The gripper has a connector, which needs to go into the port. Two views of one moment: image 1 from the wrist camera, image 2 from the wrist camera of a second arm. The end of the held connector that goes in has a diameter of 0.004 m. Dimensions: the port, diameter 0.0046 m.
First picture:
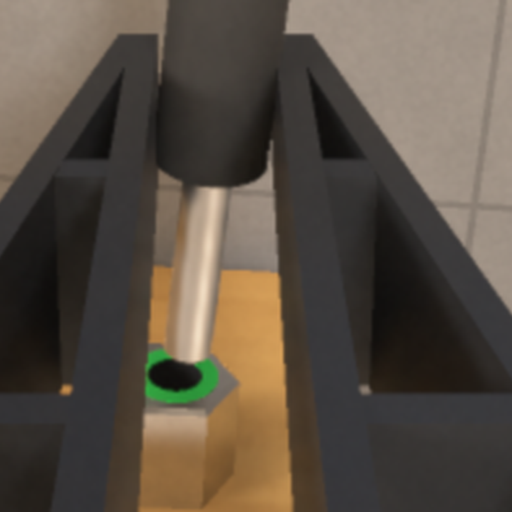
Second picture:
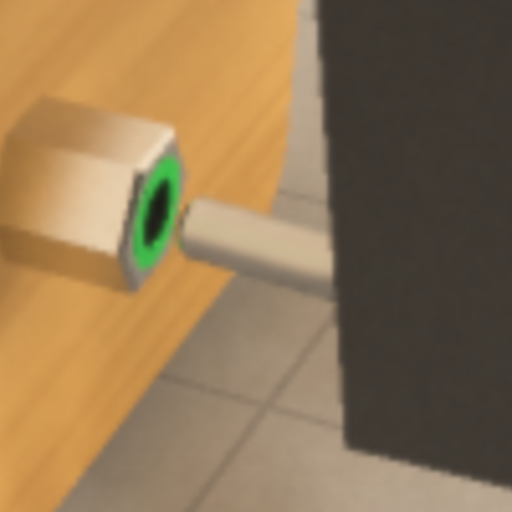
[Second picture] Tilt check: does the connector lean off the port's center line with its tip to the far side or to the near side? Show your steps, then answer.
If it were straight, the connector would be seen about 72° from end-on
It's seen about 69° from end-on
Its back end leans 72 - 69 = 3° to the near side, so its tip points to the far side
Answer: Far side
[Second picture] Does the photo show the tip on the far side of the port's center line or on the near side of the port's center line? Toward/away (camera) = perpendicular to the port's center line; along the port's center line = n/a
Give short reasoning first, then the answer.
The second picture: tip at [186, 224], port at [156, 213]
The first picture: tip at [187, 353], port at [174, 375]
Let g be the gap along the axis, d the offset away from the second picture's camera, and s the offset downward in the second picture
s ≈ 0.2 mm
In the second picture it looks 2.0 mm out along the axis: 0.95 g + 0.32 d = 2.0
In the first picture it looks 0.9 mm across the axis (right is positive): -0.83 d + 0.56 s = 0.9
Solving: g = 2.4 mm, d = -0.9 mm
Answer: Near side
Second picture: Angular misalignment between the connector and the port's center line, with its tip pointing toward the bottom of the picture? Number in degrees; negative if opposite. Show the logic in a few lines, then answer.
Tip at [186, 224]
10 mm back along its center line: [329, 266]
If it were straight, that would be at [332, 262]
The difference has a component of 5.2 px toward the bottom of the picture
At about 16.46 px/mm, that's 5.2 / 16.46 = 0.3 mm
Its back end leans asin(0.3 / 10) = 2° that way, so its tip points toward the top of the picture
Answer: -2
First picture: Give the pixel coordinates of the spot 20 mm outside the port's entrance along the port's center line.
[186, 160]
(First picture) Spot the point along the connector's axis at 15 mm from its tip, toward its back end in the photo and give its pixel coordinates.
[206, 192]
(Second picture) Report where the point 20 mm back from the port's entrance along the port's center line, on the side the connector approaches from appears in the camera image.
[452, 289]
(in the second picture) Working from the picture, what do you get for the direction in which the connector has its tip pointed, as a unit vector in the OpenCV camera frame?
[-0.87, -0.35, 0.34]
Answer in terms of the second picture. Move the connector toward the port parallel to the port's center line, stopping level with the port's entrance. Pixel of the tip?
[151, 215]
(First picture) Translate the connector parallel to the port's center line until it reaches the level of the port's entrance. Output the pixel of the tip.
[185, 378]
